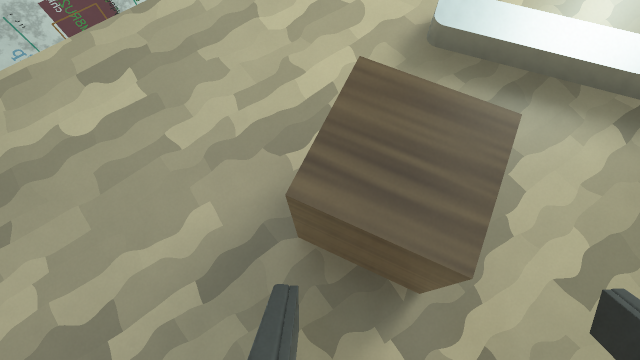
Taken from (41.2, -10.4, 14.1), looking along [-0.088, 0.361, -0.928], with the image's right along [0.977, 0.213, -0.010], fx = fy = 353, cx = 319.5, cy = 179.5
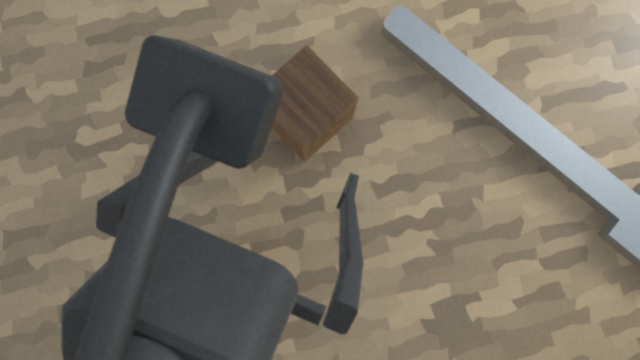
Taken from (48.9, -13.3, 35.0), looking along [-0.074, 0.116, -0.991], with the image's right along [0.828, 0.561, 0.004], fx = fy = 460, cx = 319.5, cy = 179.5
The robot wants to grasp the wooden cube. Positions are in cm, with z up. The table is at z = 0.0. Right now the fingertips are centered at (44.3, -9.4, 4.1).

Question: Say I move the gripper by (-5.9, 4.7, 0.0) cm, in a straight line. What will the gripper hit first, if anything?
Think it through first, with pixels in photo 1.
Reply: Path of the gripper's tip: (445, 308) to (277, 120)
Height above the table: 4.1 cm to 4.1 cm
After 3.7 cm, a finger hits the wooden cube at (491, 185).
Answer: The wooden cube

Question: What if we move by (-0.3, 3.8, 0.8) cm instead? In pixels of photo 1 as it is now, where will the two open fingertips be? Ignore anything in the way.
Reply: (317, 165) and (594, 167)
